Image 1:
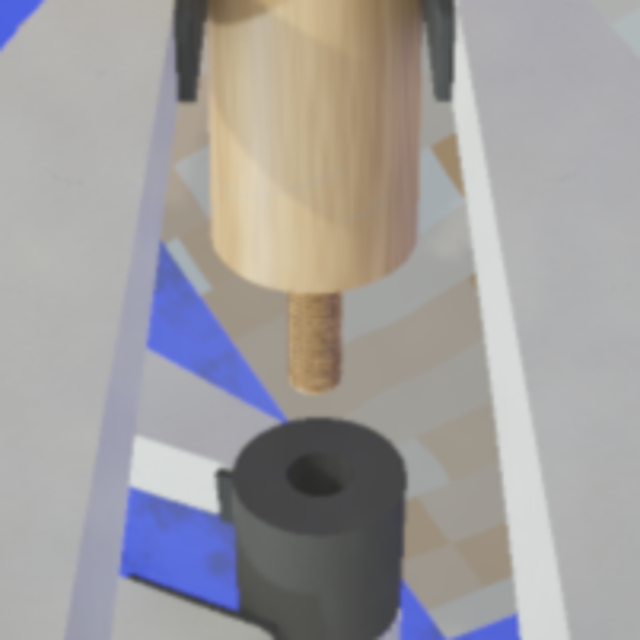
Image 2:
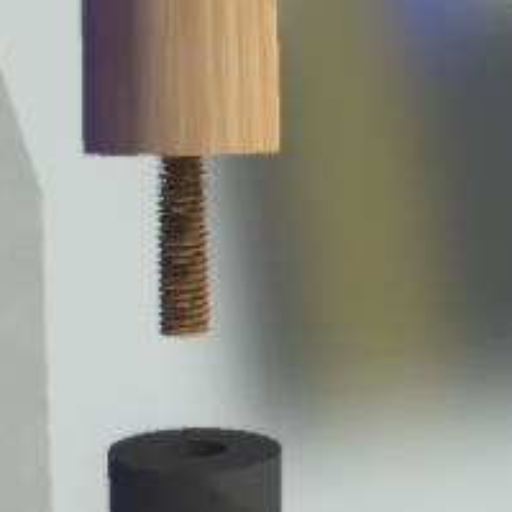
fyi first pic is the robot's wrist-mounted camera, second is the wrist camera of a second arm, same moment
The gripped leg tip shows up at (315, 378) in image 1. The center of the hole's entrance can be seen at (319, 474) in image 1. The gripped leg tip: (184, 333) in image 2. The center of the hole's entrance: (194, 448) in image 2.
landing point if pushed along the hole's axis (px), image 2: (186, 451)
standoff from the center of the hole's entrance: 14 mm
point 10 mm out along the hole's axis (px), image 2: (193, 363)
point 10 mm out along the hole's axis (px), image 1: (319, 410)
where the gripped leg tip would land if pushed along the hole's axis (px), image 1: (315, 467)
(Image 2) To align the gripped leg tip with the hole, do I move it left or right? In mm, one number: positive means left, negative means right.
-1
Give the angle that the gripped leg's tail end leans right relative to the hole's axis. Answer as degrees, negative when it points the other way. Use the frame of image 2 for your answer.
0
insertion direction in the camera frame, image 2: [0.02, 0.95, 0.33]
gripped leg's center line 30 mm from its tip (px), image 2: (179, 63)
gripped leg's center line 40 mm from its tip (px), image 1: (315, 66)
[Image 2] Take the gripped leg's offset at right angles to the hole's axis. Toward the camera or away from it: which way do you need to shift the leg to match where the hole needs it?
Away
